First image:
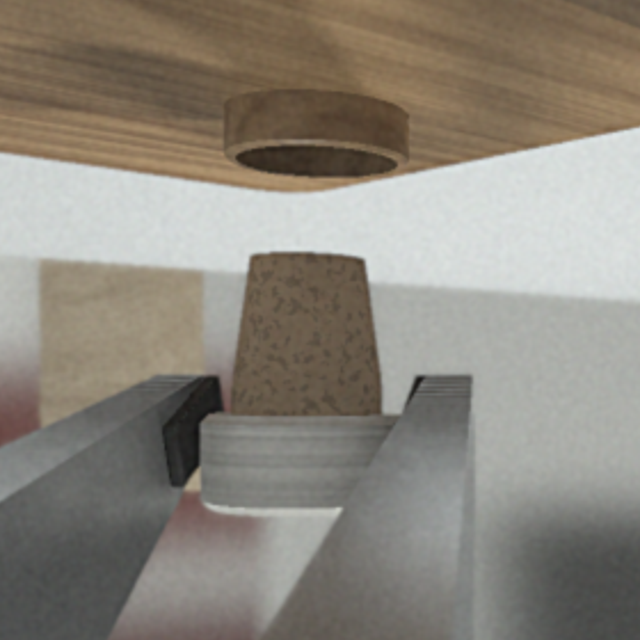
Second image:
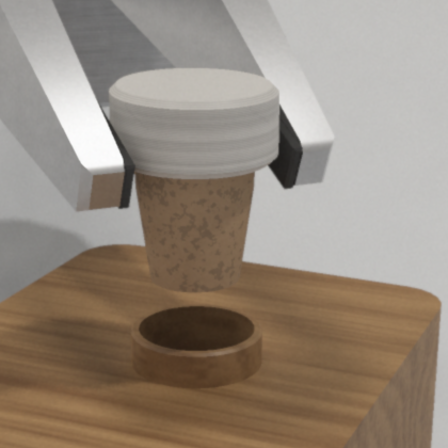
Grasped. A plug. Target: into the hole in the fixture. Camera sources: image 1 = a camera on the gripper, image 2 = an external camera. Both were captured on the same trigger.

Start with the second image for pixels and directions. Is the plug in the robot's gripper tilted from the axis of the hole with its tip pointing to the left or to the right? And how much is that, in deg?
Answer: 0°
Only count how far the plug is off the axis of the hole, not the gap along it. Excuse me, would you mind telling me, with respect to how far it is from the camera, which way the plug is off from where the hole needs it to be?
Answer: Too near the camera
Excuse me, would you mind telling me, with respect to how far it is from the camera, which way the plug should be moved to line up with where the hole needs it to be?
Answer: Farther from the camera
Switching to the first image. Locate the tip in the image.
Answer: (308,258)
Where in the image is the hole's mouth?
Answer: (317,162)
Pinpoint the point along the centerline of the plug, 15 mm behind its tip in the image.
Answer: (308,383)
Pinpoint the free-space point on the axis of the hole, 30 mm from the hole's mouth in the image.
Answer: (319,421)
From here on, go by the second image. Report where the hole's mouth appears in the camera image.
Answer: (196,327)
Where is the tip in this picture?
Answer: (195,276)
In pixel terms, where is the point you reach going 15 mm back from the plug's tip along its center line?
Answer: (194,181)
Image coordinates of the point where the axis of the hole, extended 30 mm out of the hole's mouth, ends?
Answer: (197,144)
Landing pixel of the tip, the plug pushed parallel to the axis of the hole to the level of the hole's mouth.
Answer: (195,340)
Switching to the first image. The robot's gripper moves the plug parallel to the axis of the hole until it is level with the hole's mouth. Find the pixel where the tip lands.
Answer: (307,170)
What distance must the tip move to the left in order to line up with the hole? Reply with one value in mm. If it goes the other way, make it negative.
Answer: -1.2
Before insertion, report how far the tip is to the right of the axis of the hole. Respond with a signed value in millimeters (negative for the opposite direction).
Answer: -1.2
